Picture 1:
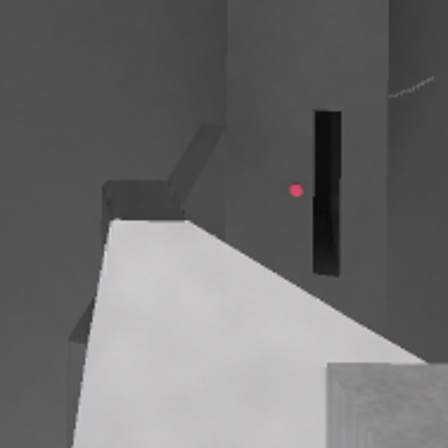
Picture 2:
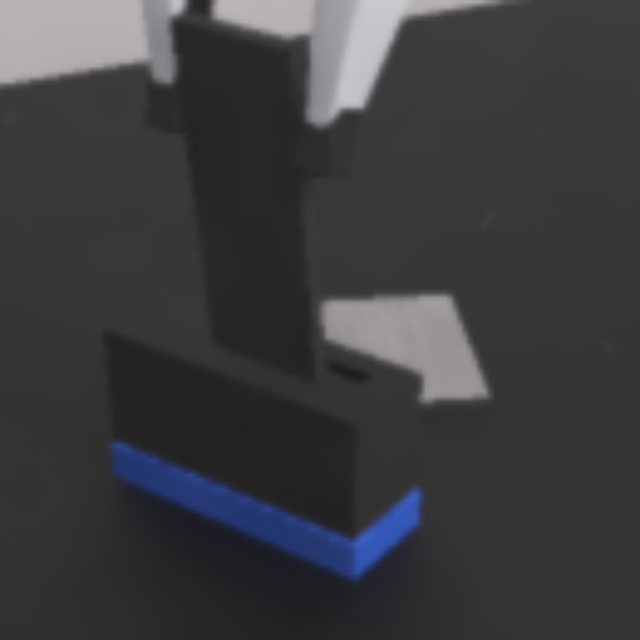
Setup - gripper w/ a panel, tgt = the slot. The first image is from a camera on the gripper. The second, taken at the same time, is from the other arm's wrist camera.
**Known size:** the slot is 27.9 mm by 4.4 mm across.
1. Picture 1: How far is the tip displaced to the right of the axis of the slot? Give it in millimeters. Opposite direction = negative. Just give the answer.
-18.4
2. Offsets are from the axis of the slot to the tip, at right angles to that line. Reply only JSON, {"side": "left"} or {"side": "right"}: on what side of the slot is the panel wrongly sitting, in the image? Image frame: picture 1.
{"side": "left"}
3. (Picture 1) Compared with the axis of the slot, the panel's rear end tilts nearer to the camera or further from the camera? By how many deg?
0 deg
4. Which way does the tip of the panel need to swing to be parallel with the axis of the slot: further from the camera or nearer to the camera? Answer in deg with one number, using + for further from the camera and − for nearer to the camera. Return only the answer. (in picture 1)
0
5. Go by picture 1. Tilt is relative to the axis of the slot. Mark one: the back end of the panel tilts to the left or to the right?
left
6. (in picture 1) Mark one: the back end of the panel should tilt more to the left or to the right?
right
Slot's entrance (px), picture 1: (326, 193)
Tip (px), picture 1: (213, 206)
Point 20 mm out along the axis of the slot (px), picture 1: (333, 242)
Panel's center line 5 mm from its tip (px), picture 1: (207, 218)
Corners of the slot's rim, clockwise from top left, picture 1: (314, 109), (341, 112), (339, 277), (312, 273)
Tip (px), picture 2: (269, 360)
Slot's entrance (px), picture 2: (315, 360)
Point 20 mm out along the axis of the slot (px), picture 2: (315, 279)
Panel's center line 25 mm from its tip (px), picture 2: (258, 258)
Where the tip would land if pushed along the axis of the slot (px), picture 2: (270, 396)
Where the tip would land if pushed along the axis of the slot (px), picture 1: (216, 186)
